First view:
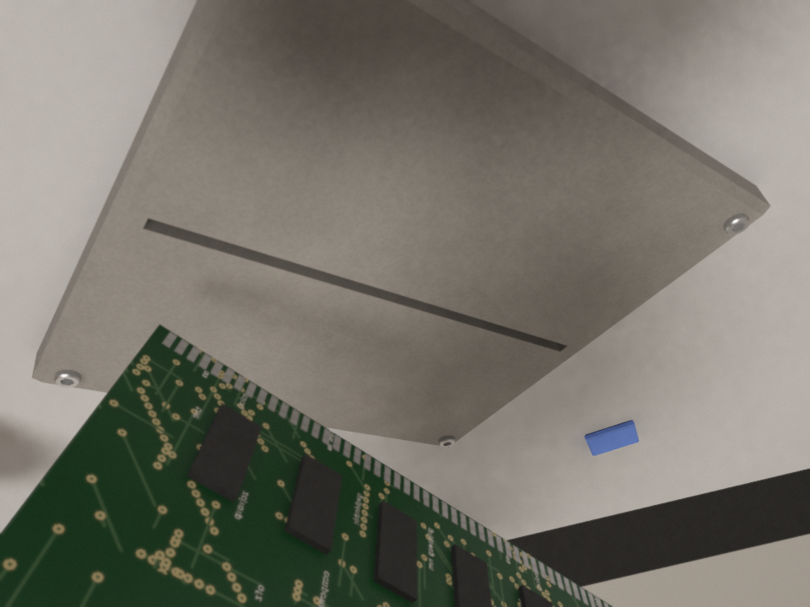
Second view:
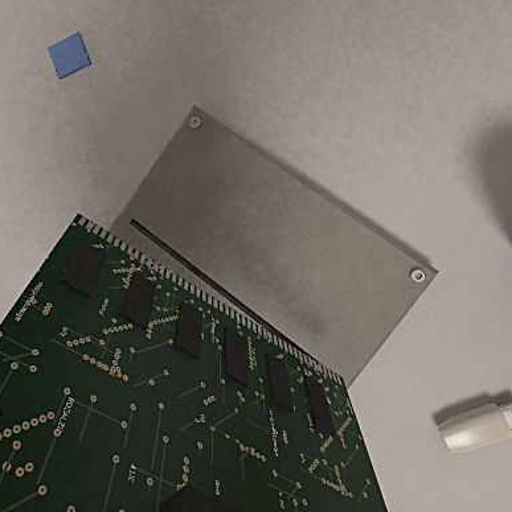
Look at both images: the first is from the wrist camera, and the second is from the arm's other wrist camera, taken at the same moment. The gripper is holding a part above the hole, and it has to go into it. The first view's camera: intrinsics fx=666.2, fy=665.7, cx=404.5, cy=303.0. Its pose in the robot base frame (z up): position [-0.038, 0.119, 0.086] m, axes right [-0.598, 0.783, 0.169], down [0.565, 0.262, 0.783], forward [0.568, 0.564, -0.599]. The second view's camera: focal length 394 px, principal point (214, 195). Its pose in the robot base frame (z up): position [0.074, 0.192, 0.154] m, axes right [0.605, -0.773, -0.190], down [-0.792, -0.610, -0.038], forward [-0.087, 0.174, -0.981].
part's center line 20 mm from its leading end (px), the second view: (223, 362)
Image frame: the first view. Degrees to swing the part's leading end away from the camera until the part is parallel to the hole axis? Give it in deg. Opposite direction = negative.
-28
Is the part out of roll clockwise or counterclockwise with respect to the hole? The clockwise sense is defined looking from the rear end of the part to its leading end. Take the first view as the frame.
clockwise
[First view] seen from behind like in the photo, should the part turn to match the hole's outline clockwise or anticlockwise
anticlockwise
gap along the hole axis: 34.9 mm
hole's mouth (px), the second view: (228, 296)
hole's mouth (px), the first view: (396, 298)
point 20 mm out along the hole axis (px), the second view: (218, 309)
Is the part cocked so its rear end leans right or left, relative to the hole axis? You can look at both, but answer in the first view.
left
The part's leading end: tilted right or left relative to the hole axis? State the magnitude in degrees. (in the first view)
7° right
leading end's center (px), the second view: (222, 305)
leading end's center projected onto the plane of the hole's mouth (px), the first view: (377, 316)
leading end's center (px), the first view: (407, 482)
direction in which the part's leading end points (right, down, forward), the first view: [0.01, -0.43, 0.90]
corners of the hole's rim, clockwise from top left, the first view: (158, 221), (563, 344), (555, 350), (153, 231)
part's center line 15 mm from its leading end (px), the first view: (406, 551)
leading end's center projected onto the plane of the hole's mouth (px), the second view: (238, 283)
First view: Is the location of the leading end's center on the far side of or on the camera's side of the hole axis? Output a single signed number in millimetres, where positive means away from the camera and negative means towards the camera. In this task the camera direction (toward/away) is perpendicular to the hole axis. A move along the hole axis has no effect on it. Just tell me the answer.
4.6
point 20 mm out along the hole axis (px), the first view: (415, 387)
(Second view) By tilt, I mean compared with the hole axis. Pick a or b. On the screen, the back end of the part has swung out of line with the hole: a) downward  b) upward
a
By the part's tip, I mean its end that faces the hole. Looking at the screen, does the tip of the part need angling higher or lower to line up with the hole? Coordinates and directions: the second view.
Lower
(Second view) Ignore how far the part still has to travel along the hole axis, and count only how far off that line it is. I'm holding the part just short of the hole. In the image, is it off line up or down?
up
